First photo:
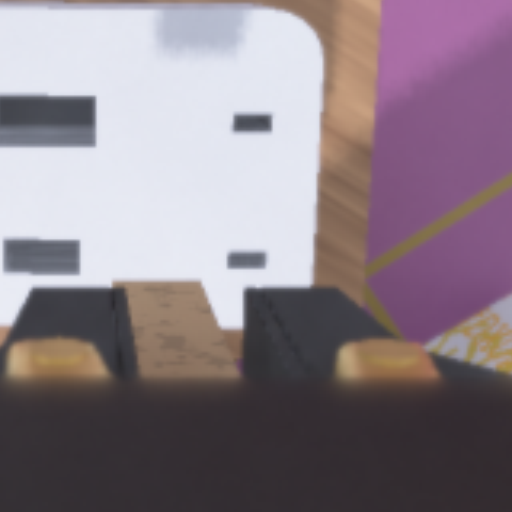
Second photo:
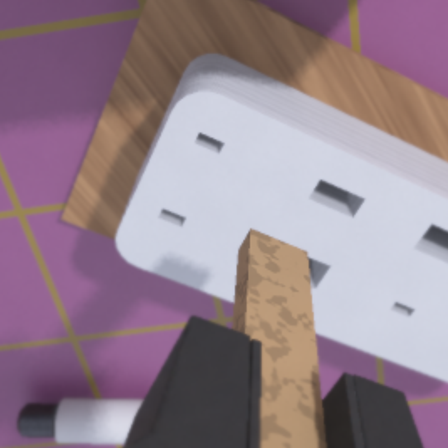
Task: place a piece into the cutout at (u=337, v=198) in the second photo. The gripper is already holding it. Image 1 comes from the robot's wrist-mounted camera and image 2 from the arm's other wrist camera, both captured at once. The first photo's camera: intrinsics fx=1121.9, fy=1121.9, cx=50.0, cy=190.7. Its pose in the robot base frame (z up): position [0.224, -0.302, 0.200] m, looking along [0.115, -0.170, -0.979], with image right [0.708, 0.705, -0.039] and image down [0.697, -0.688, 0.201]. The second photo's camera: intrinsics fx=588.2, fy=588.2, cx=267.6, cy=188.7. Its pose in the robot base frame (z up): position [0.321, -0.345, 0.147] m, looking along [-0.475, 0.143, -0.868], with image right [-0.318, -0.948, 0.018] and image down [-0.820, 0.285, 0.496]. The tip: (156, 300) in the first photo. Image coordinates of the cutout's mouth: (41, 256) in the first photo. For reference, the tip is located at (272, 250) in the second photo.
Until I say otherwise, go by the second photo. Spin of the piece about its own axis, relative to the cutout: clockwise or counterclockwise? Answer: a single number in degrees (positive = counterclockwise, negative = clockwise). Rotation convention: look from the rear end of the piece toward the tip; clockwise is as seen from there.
0
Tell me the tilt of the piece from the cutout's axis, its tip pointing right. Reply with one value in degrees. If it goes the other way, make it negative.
1
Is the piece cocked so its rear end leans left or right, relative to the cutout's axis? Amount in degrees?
1 deg left
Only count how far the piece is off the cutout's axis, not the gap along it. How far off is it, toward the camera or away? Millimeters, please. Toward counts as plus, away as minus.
+8.0 mm
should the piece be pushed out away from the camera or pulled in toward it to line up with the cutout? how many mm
pushed out away from the camera, 8.0 mm
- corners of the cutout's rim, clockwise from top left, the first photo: (2, 238), (79, 239), (79, 275), (3, 274)
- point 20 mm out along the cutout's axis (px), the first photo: (34, 294)
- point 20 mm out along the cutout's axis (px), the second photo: (348, 249)
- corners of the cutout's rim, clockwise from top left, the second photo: (320, 179), (365, 199), (352, 217), (308, 198)
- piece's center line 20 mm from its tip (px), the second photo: (273, 325)
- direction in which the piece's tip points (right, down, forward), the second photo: [0.00, -0.49, 0.87]
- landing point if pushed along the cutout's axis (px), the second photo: (269, 177)
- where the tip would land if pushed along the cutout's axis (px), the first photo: (146, 246)
